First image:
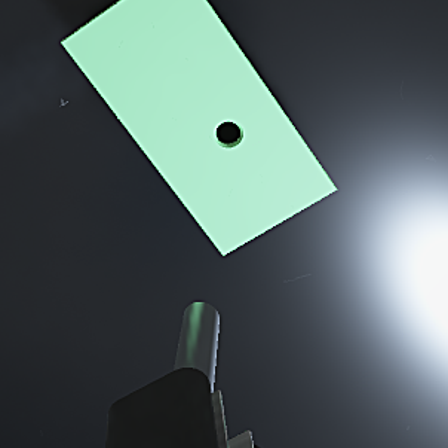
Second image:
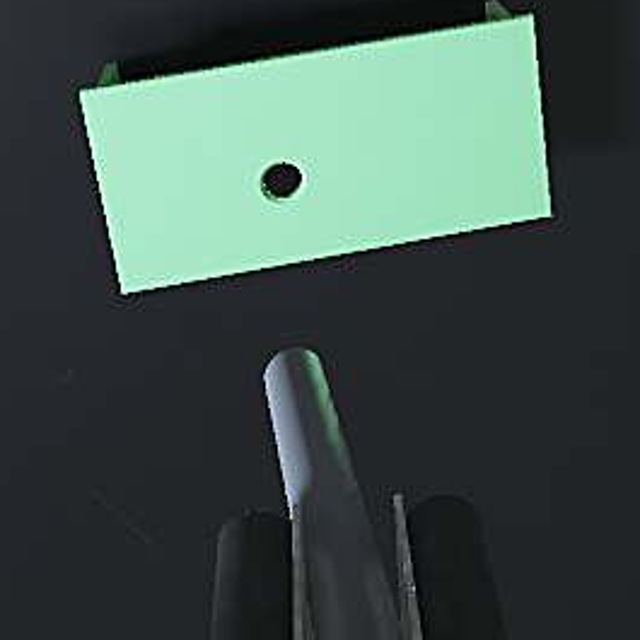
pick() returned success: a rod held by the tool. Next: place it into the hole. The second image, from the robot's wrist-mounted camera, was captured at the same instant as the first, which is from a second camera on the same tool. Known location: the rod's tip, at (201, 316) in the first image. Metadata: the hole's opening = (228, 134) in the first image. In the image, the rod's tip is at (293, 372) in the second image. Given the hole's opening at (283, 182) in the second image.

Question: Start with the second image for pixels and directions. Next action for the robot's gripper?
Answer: Swing the rod's rear end 5 deg left and 4 deg away from the camera, pivoting on its tip. Shift the rod 2 mm right and 15 mm away from the camera. Then push it straight in.
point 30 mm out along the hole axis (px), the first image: (233, 169)
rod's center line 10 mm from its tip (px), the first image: (197, 346)
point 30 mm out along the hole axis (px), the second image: (291, 248)
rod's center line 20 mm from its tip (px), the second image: (316, 466)
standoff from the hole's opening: 88 mm
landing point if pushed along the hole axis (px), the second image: (267, 127)
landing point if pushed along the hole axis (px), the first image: (198, 157)
